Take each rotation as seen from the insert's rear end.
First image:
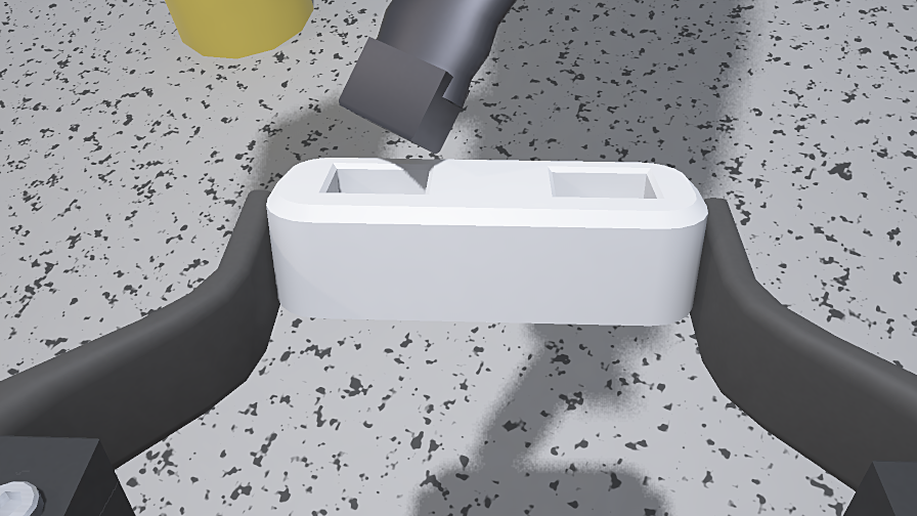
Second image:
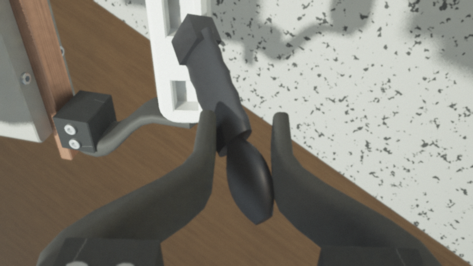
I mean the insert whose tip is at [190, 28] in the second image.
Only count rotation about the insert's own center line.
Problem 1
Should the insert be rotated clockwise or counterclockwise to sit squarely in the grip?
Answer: counterclockwise
